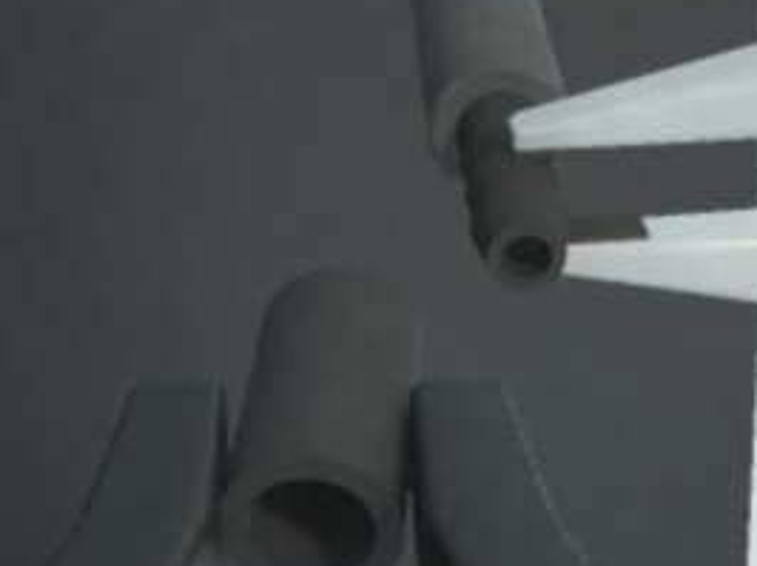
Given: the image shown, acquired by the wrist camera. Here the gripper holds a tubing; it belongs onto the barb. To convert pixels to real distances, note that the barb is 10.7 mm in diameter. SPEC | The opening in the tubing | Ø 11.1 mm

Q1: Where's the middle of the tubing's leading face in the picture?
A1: [341, 334]
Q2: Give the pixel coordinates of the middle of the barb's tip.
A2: [526, 257]
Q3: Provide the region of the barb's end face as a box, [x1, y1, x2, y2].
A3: [486, 223, 566, 291]
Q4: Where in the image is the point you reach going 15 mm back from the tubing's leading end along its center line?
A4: [326, 426]
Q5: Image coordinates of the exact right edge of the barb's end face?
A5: [566, 253]
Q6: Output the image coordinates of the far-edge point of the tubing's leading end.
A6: [351, 398]
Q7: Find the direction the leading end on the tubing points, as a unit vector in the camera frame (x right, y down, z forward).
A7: [0.10, -0.57, 0.82]
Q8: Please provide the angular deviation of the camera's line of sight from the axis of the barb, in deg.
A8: 32°
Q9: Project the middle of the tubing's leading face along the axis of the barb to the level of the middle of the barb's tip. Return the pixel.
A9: [340, 275]
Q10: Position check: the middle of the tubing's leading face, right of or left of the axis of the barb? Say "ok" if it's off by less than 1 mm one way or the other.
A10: Left
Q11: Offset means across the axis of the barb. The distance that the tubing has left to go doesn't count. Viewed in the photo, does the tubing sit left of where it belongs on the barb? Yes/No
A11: Yes
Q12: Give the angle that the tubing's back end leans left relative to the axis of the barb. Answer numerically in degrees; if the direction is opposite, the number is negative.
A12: 6
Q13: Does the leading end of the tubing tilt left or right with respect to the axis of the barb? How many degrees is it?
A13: Right, 6°
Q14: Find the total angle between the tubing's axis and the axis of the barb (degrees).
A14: 6°
